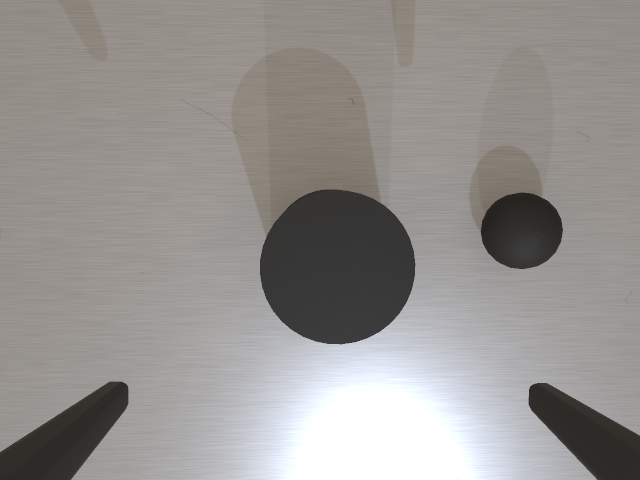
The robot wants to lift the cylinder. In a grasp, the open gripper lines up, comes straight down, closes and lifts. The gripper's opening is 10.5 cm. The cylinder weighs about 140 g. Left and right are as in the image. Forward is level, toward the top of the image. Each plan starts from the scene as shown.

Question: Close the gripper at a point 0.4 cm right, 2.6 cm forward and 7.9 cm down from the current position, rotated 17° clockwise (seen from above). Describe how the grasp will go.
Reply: It's held firmly, and lifts cleanly.

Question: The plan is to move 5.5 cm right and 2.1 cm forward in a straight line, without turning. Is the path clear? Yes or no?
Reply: Yes

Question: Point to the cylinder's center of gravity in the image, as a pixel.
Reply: (333, 256)

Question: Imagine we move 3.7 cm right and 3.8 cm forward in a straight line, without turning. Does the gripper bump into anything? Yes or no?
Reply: No

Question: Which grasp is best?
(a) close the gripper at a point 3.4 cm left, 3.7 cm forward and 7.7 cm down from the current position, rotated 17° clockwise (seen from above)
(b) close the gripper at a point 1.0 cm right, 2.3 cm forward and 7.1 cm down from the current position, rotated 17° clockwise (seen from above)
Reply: (b)

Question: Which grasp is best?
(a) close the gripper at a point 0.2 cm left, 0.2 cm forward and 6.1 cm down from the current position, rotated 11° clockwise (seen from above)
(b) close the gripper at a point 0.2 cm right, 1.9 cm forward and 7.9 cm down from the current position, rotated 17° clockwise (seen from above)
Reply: (b)

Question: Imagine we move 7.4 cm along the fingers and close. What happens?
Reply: It slips out as the fingers close.

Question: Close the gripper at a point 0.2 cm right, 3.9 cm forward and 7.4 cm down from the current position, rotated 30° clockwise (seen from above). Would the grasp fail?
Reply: No.
